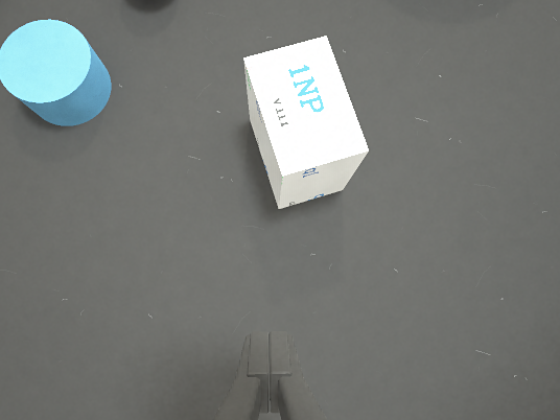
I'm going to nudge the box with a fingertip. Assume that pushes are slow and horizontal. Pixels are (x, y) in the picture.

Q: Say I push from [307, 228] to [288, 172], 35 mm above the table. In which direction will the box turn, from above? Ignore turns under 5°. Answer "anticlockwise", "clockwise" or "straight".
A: clockwise
